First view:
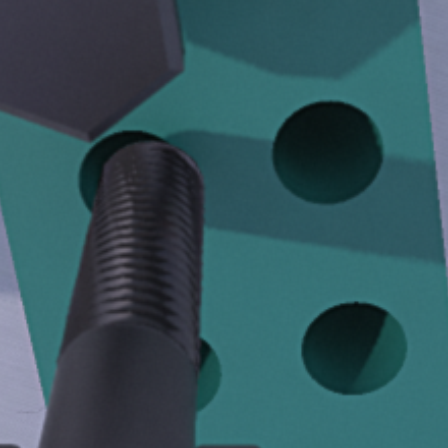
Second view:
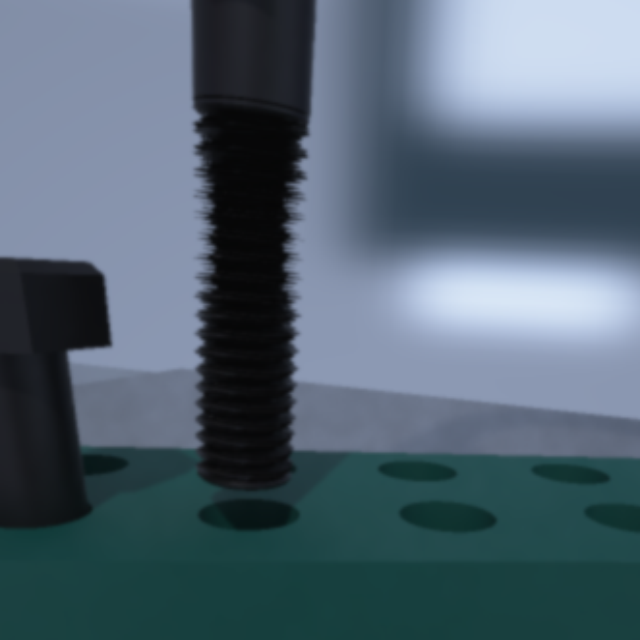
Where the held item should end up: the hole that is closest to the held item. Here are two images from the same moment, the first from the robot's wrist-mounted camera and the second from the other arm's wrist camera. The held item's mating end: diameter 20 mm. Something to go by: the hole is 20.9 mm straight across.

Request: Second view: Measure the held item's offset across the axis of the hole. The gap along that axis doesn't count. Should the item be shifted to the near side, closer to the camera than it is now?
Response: Yes
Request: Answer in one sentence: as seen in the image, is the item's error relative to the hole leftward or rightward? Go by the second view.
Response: Its error is leftward.
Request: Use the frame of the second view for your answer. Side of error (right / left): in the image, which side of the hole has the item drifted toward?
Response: Left
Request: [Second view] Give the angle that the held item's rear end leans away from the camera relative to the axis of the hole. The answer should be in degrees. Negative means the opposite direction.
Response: -1.9
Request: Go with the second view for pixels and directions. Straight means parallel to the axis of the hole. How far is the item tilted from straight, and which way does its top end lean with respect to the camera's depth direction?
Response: 1.9 degrees, top end toward the camera
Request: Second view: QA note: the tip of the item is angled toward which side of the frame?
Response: Left
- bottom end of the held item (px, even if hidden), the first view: [151, 187]
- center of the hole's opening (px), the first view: [133, 181]
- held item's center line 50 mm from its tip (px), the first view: [132, 334]
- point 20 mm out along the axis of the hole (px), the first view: [127, 224]
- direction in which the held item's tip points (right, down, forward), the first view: [0.05, -0.36, 0.93]
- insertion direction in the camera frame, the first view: [0.03, -0.31, 0.95]
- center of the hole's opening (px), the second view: [249, 513]
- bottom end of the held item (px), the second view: [244, 476]
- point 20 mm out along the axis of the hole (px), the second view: [246, 415]
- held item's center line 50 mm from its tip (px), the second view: [250, 199]
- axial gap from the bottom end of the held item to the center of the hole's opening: 7 mm
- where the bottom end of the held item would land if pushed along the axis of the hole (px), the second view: [245, 507]
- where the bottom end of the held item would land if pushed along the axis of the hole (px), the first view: [153, 174]
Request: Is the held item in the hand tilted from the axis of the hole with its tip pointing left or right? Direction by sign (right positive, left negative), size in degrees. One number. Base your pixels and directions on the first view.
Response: 0.9
